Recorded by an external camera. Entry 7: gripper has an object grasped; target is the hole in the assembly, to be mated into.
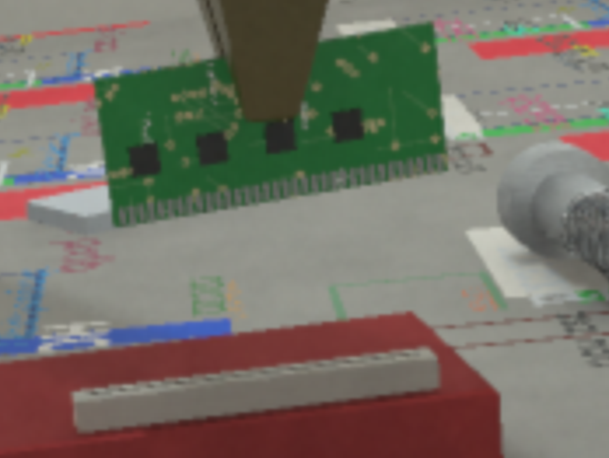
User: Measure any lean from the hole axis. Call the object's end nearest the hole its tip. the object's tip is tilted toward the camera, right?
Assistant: no
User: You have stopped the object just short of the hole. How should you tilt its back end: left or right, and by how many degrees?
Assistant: Right, 2°
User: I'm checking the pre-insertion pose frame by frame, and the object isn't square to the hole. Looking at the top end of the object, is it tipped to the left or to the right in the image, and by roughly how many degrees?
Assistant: To the left, about 2°
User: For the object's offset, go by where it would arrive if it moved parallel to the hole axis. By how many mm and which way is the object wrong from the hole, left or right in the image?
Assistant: 8.6 mm right
